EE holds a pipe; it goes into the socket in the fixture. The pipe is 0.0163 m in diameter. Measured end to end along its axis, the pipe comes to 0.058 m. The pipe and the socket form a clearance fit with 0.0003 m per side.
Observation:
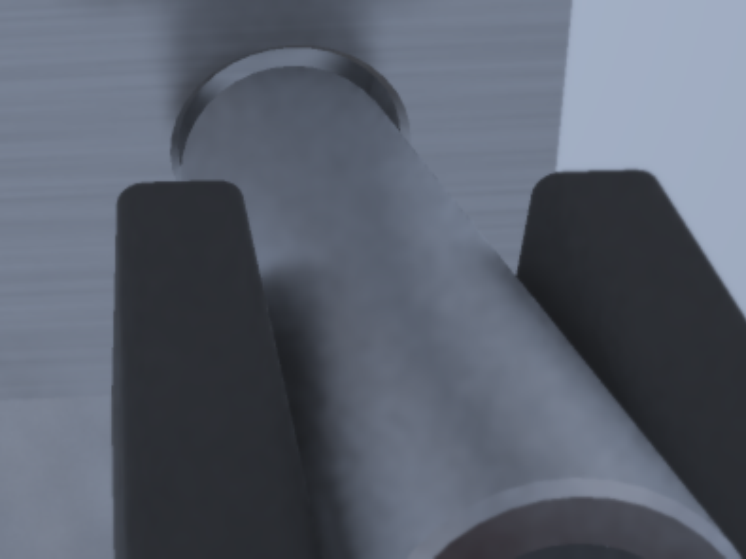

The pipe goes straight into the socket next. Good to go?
No. Tilt the pipe's tail end 5.6° left and 15.7° to the far side, pivoting on its leading end. Then push it straight in.

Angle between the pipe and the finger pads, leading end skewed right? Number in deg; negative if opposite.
0.0
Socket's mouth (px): (290, 147)
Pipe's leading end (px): (291, 172)
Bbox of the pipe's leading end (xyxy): [182, 66, 400, 276]
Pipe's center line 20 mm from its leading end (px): (352, 283)
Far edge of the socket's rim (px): (312, 233)
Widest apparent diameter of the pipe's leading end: 220 px
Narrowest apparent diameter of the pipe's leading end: 209 px
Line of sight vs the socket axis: 36.5°
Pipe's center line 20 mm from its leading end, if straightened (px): (341, 364)
